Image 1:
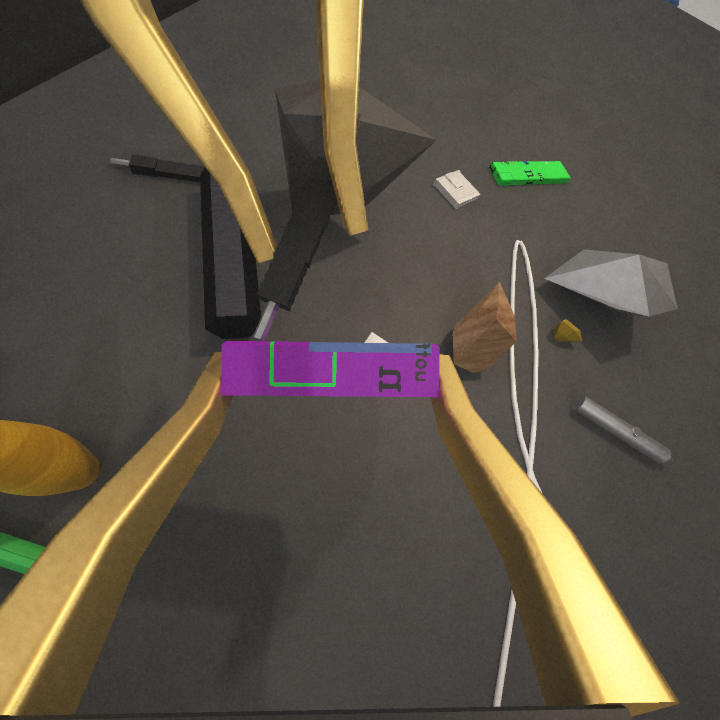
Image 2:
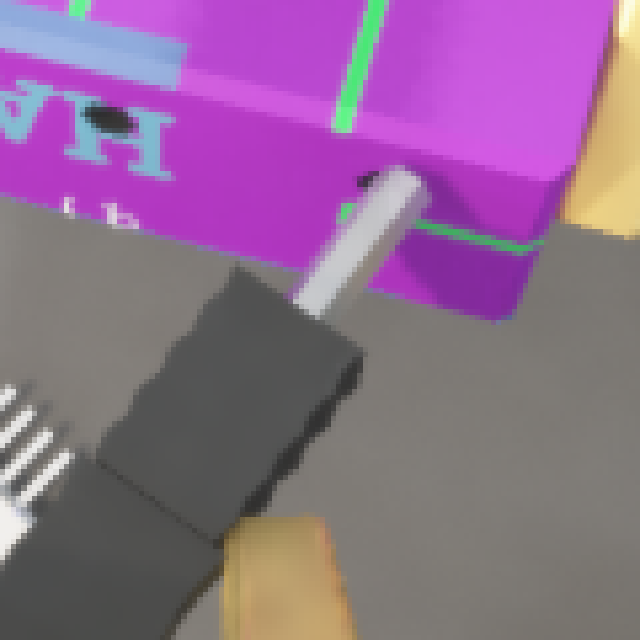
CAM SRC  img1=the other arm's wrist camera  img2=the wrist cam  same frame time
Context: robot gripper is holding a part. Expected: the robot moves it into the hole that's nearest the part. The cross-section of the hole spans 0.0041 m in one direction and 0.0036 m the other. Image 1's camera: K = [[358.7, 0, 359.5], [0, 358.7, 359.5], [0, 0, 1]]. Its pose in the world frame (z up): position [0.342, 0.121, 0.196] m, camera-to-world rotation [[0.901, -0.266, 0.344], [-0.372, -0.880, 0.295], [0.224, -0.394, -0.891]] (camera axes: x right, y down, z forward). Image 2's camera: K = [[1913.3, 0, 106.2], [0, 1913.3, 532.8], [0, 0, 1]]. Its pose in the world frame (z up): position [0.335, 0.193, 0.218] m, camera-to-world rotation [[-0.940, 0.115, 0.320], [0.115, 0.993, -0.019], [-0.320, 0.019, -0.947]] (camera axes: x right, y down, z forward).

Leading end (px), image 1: (258, 339)
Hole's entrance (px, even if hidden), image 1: (265, 342)
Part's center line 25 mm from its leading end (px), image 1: (290, 265)
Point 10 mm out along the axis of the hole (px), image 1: (265, 310)
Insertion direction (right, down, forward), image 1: [-0.01, 1.00, 0.01]
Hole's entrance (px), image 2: (385, 188)
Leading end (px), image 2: (408, 183)
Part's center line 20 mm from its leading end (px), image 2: (223, 423)
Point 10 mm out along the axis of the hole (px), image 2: (347, 320)
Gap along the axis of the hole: 1 mm
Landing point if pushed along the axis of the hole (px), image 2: (411, 172)
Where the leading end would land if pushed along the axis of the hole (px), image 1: (258, 341)

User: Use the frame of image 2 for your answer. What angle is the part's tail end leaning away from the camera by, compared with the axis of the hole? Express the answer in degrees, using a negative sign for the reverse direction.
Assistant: +7

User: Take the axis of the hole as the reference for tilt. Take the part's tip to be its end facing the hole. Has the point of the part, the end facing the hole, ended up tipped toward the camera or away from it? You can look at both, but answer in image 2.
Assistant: Toward the camera

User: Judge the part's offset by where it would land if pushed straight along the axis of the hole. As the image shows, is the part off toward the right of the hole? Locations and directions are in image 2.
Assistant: Yes

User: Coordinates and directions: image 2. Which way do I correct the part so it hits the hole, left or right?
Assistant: left

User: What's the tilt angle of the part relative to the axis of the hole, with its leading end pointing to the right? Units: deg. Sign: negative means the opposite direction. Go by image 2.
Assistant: +21

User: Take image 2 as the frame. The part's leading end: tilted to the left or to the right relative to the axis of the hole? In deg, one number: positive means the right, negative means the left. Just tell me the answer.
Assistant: +21

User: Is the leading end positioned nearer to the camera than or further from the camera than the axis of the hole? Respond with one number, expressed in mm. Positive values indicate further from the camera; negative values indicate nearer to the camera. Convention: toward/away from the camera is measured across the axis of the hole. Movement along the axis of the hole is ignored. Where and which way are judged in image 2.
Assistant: -3

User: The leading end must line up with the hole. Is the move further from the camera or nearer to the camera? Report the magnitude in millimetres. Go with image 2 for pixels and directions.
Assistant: 3 mm further

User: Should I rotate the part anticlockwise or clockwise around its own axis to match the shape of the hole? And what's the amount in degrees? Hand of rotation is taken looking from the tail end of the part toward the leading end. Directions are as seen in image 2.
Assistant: Can't tell exactly from this view: probably between 6° clockwise and 37° anticlockwise. I'd look again from closer, or from another side.
